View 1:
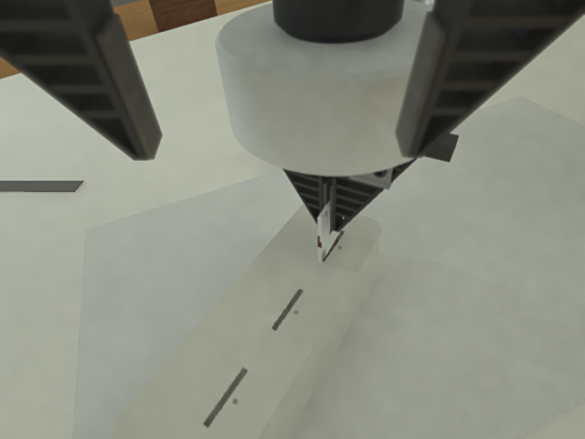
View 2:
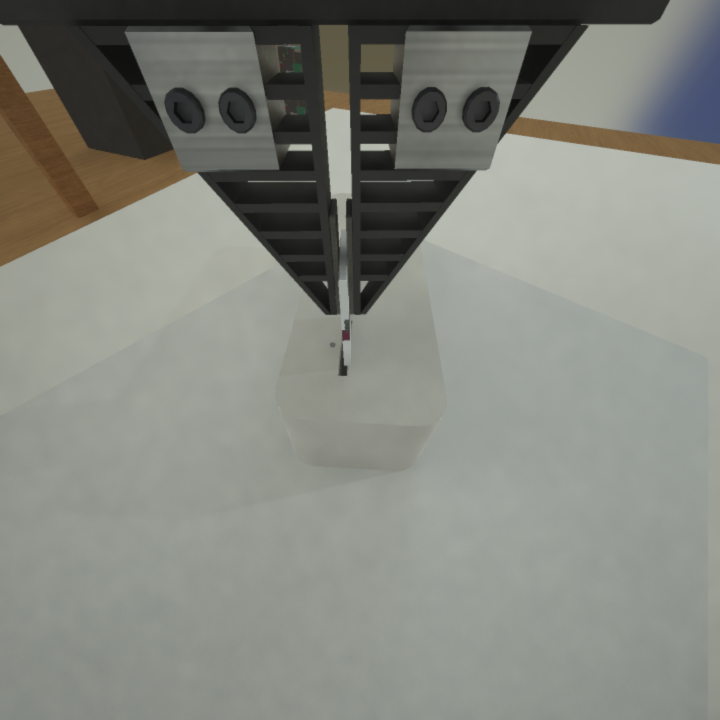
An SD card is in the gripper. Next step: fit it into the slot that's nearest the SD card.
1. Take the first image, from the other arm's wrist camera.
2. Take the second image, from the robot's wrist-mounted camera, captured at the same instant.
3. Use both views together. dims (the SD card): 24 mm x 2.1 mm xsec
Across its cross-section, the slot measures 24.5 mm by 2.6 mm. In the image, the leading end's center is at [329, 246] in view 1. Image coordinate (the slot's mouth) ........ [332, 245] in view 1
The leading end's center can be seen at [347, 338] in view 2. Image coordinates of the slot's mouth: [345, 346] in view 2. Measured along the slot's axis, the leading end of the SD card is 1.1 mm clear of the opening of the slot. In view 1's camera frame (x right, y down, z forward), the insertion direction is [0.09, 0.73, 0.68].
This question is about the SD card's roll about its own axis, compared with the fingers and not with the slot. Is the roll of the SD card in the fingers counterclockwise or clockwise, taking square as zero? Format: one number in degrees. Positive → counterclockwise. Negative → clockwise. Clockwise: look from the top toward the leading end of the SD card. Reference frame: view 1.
0.5
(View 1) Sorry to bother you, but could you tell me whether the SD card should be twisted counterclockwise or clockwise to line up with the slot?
Clockwise
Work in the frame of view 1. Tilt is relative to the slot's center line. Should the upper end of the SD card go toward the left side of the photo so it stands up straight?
Yes
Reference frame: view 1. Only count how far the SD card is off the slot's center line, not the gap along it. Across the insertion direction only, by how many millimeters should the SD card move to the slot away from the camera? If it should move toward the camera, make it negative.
+2.1 mm
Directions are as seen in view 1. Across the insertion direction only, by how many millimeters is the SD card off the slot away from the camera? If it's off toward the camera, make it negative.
-2.1 mm
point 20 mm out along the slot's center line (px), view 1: [331, 217]
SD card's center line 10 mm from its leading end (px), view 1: [329, 233]
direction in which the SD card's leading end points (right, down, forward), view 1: [0.05, 0.72, 0.70]
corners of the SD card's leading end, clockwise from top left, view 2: [345, 314], [350, 314], [350, 365], [344, 366]
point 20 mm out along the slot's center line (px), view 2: [345, 299]
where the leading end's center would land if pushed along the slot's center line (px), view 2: [347, 340]
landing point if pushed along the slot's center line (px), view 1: [329, 247]
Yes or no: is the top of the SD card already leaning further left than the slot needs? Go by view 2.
yes
